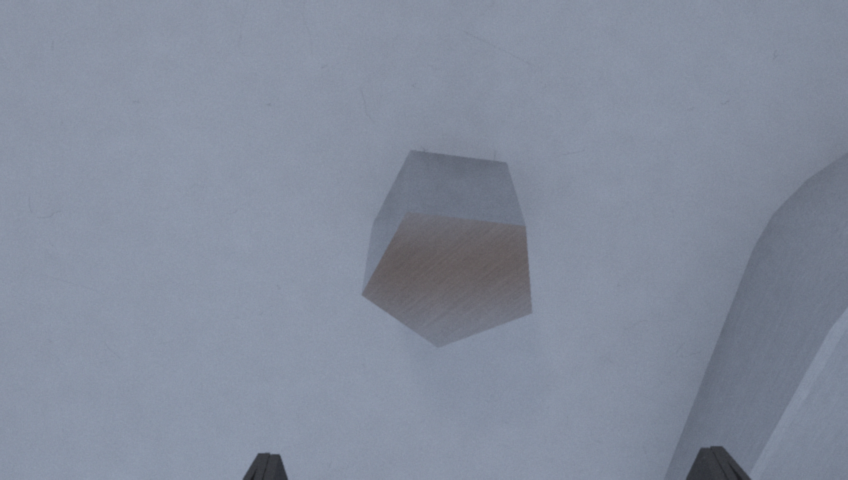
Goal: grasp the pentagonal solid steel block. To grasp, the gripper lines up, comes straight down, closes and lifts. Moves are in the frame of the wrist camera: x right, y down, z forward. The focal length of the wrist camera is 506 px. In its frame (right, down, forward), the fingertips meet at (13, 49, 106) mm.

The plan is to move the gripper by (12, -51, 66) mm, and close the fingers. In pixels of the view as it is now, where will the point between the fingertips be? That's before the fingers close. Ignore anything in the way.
(498, 234)

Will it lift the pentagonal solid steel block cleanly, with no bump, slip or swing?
No.

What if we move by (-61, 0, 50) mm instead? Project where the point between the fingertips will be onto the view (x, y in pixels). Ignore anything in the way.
(269, 399)
